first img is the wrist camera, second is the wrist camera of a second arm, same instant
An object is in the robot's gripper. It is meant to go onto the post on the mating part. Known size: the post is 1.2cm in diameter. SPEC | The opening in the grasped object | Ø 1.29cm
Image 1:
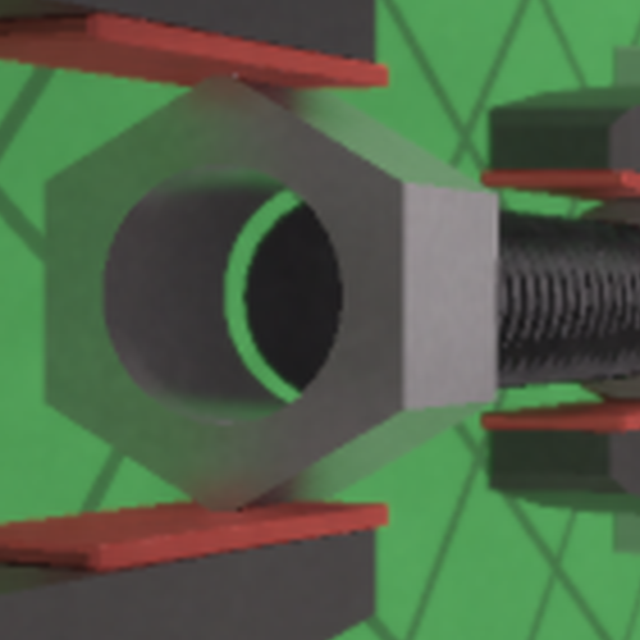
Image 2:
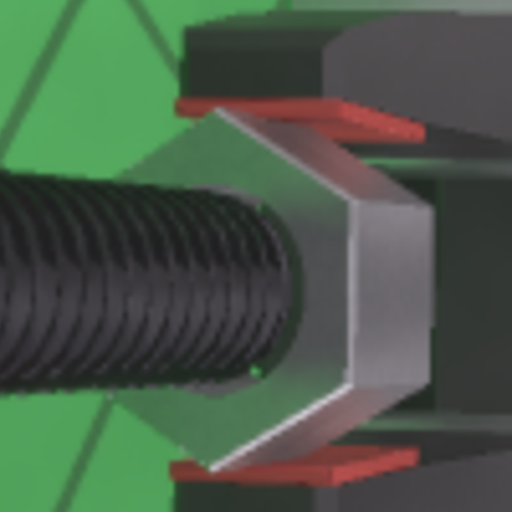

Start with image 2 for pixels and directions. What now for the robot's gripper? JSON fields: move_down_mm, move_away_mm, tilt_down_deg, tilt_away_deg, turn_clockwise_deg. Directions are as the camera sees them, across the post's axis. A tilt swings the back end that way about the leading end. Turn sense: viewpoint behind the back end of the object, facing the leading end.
{"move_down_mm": -0.2, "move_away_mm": -0.1, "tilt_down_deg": 0, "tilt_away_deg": 0, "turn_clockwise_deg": 0}
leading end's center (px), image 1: [333, 295]
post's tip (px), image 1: [336, 298]
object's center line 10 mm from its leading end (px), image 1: [223, 294]
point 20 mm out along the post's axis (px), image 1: [91, 297]
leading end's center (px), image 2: [212, 290]
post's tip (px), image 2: [211, 287]
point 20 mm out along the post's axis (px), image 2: [372, 291]
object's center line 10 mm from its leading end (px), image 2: [297, 292]
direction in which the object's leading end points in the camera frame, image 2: [-0.33, 0.01, -0.95]
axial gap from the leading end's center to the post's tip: 0.2 mm
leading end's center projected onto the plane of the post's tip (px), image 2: [210, 290]
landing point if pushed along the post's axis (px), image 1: [335, 295]
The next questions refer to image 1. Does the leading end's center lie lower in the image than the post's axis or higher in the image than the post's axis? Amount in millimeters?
0.2 mm higher
